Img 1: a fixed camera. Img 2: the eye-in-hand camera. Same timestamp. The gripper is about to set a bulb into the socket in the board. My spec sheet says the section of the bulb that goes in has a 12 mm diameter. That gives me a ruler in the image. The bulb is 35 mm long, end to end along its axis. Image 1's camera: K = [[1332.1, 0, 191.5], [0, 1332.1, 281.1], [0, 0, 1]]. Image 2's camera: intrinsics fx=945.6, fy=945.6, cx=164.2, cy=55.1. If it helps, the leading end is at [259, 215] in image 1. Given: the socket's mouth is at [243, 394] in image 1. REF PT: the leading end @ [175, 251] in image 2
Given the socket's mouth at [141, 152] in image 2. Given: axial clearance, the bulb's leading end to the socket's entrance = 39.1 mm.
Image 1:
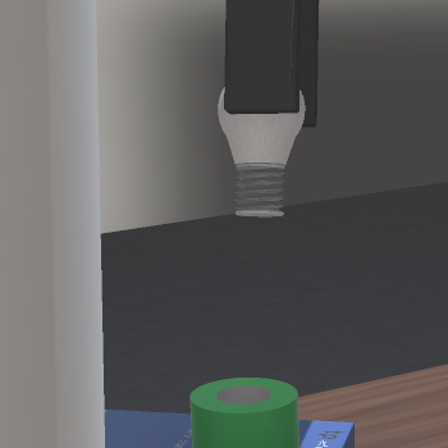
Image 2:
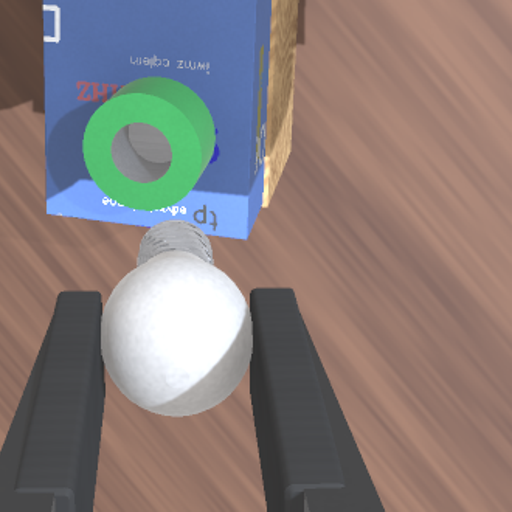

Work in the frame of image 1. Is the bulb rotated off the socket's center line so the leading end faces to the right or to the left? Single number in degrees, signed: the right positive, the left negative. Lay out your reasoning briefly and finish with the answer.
Leading end at [259, 215]
20 mm back along its center line: [261, 131]
If it were straight, that would be at [256, 131]
The difference has a component of 4.7 px to the right
At about 4.25 px/mm, that's 4.7 / 4.25 = 1.1 mm
Its back end leans asin(1.1 / 20) = 3° that way, so its leading end points to the left
So: -3
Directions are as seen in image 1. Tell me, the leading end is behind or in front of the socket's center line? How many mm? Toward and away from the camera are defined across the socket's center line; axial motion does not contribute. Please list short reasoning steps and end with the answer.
Image 1: leading end at [259, 215], socket at [243, 394]
Image 2: leading end at [175, 251], socket at [141, 152]
Let g be the gap along the axis, d the offset away from image 1's camera, and s the offset to the right in image 1
s ≈ 5.3 mm
In image 1 it looks 42.3 mm out along the axis: 0.94 g + 0.33 d = 42.3
In image 2 it looks 8.4 mm out along the axis: 0.44 g - 0.7 d + 0.56 s = 8.4
Solving: g = 39.1 mm, d = 16.8 mm
So: Behind, 16.8 mm
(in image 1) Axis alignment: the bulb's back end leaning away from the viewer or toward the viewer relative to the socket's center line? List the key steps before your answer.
If it were straight, the bulb would be seen about 78° from end-on
It's seen about 93° from end-on
Its back end leans 93 - 78 = 15° away from the viewer, so its leading end points toward the viewer
So: Away
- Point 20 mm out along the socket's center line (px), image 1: [240, 312]
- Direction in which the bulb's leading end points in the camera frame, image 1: [-0.02, 1.00, -0.01]
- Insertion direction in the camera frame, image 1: [0.05, 0.97, 0.25]
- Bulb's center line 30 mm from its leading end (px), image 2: [176, 354]
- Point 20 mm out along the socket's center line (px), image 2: [110, 189]
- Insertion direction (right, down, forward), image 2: [0.26, -0.24, 0.94]
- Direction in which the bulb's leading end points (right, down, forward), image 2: [0.00, -0.24, 0.97]
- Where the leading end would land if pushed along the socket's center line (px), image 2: [224, 167]
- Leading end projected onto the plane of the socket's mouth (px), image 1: [265, 371]
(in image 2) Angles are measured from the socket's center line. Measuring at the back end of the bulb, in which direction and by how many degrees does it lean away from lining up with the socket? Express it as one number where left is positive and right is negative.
-15°
